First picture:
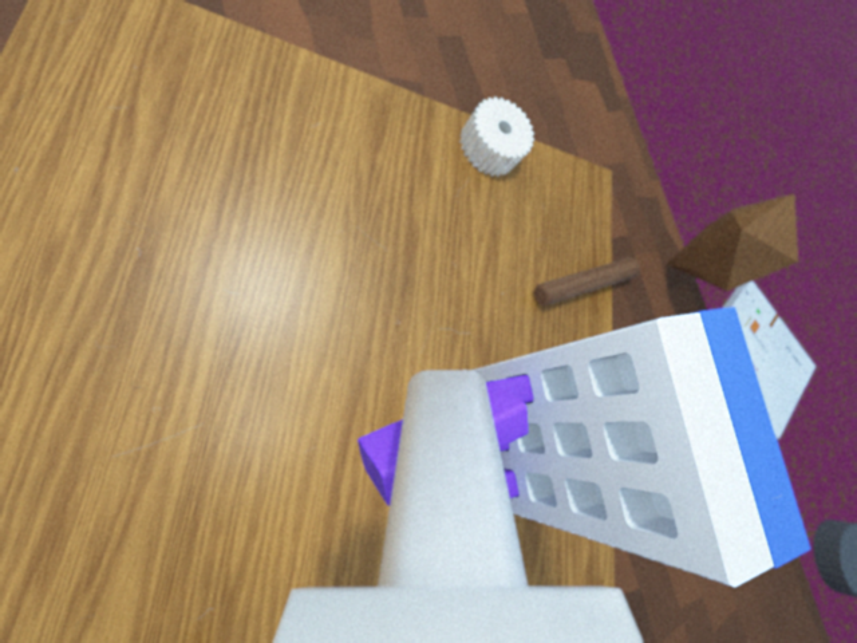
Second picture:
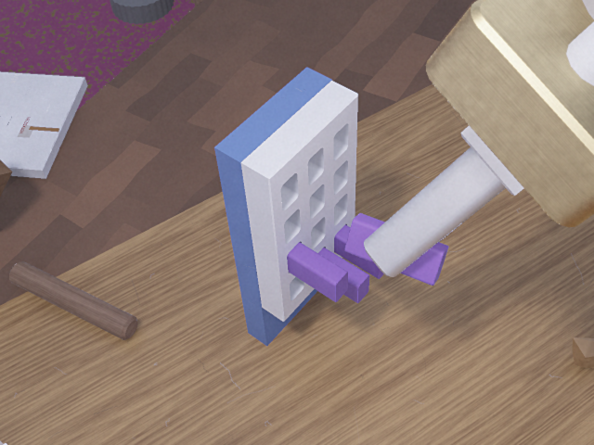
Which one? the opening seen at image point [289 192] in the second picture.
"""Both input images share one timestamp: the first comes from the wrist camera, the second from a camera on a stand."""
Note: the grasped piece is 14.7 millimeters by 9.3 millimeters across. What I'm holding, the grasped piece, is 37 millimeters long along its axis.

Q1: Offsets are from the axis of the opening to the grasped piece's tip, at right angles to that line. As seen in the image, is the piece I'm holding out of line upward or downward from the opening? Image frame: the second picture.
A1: downward
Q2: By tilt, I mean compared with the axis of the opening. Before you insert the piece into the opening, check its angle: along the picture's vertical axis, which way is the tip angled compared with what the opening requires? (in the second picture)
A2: Down
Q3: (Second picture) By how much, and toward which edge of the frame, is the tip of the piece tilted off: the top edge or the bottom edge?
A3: 9° toward the bottom edge
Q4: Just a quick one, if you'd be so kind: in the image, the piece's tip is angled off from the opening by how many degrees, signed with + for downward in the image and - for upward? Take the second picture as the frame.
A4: +9°
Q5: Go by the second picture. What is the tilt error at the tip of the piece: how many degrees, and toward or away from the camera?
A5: 7° toward the camera
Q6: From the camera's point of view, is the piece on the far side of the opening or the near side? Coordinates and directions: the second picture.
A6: The far side
